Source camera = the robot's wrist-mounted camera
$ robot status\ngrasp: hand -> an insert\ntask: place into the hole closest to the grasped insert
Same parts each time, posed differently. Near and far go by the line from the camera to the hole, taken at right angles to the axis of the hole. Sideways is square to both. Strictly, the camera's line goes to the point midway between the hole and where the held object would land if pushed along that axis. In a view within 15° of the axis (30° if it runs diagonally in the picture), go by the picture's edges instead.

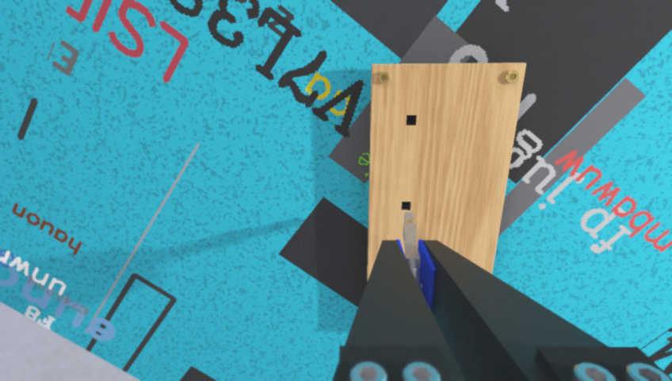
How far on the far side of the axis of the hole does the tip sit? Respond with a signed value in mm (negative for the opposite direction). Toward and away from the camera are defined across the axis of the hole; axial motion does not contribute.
0

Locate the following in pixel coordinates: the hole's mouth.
[406, 205]

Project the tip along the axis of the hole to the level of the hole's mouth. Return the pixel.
[406, 206]

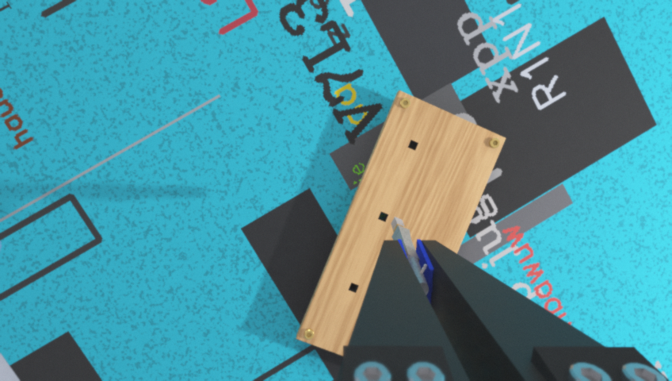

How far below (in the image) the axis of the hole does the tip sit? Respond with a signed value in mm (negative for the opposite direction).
-1

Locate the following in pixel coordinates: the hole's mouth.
[383, 216]

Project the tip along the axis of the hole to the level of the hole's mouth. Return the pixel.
[384, 215]

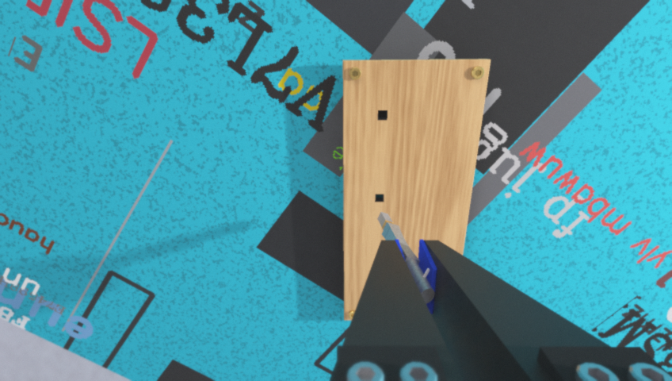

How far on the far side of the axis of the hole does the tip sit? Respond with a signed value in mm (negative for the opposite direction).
+1

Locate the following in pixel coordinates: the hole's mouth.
[379, 198]

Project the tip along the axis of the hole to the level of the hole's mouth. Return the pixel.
[379, 200]

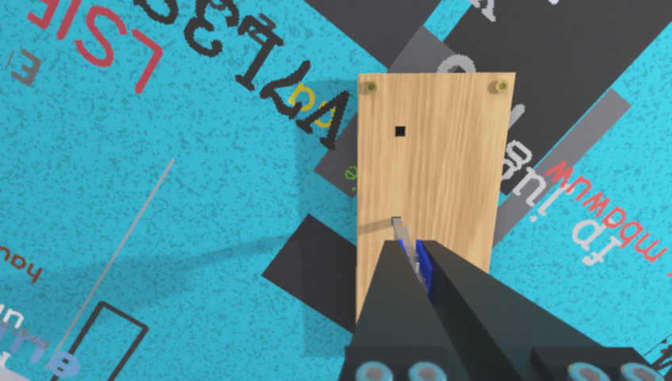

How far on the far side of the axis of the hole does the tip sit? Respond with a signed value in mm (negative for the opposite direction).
0

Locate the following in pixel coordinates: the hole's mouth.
[396, 221]

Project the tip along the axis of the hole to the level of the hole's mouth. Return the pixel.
[396, 221]

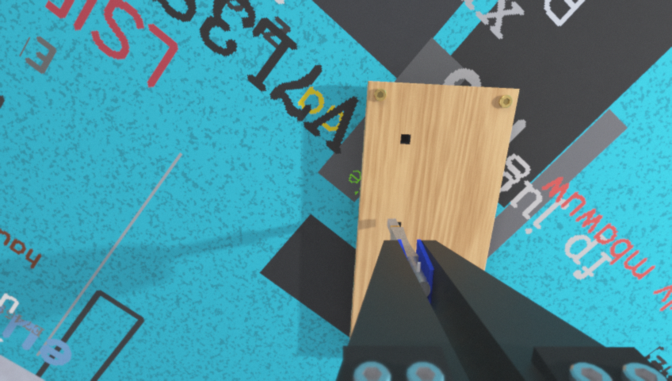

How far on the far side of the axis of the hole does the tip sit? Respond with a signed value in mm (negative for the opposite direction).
-4

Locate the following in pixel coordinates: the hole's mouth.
[396, 226]

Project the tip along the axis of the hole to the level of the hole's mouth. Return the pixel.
[390, 219]

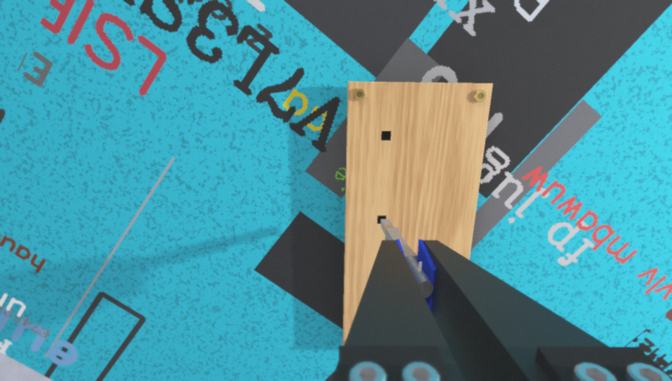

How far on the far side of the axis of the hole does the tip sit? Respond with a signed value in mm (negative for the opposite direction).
-3

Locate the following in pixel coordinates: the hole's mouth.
[381, 219]

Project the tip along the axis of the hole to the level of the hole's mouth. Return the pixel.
[382, 214]

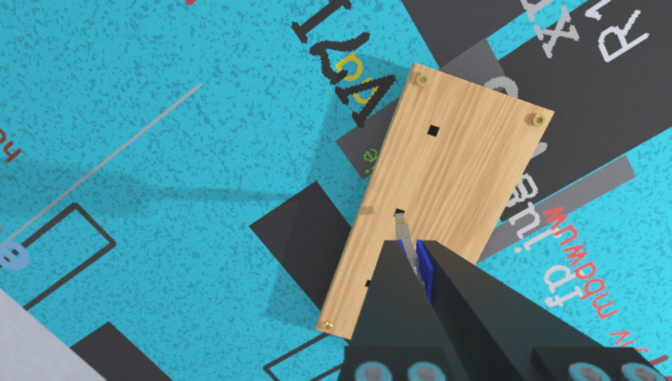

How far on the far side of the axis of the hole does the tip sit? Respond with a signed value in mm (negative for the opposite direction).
-1

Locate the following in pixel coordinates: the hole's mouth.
[399, 213]

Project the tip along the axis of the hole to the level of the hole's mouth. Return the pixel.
[397, 212]

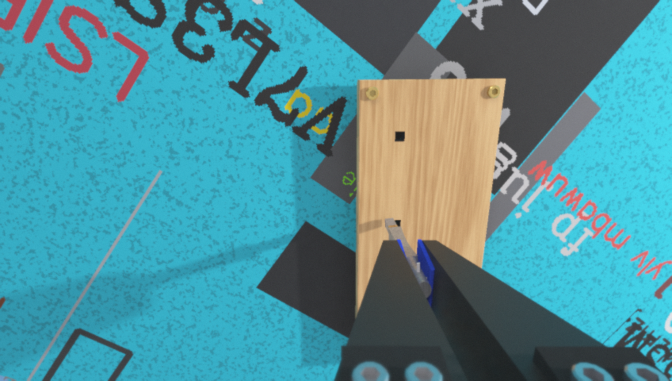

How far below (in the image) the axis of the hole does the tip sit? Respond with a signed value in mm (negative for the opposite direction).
-2

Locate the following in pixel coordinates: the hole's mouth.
[396, 224]

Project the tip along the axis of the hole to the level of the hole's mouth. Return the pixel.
[387, 220]
